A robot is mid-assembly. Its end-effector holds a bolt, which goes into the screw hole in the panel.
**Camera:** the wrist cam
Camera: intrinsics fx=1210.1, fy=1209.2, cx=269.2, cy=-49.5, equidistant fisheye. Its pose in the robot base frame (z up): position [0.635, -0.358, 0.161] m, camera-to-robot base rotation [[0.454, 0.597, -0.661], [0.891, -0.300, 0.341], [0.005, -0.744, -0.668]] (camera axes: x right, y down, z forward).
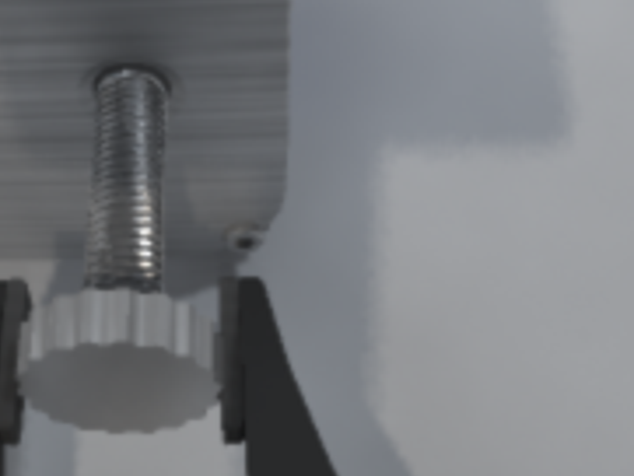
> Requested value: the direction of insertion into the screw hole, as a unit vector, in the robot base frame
[-0.92, 0.40, 0.00]
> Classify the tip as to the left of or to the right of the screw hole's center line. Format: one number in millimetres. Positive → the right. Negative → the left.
0.0
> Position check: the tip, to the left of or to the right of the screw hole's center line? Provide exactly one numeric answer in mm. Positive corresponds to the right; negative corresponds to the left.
0.0
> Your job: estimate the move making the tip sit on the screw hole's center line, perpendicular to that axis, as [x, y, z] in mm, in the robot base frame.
[0.0, -0.1, -0.7]
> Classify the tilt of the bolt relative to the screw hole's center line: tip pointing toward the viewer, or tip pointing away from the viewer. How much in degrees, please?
0°
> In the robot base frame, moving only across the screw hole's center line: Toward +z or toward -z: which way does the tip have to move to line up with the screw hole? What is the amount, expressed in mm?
0.7 mm -z
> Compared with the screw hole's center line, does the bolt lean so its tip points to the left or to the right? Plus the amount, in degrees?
1° right
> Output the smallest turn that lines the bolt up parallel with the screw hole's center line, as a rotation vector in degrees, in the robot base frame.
[0, 0, 1]
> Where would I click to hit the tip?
(131, 92)
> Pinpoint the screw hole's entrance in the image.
(131, 94)
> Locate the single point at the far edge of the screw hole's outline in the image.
(130, 120)
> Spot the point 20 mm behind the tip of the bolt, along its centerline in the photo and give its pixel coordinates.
(124, 240)
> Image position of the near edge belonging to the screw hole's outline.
(132, 68)
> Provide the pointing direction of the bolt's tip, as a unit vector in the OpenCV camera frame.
[-0.04, -0.67, 0.74]
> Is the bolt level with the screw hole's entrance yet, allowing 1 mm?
Yes
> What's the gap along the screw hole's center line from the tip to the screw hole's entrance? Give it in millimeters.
0.2 mm
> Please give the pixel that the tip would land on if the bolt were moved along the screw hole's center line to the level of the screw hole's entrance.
(131, 90)
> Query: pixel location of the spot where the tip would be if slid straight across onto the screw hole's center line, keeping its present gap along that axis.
(131, 96)
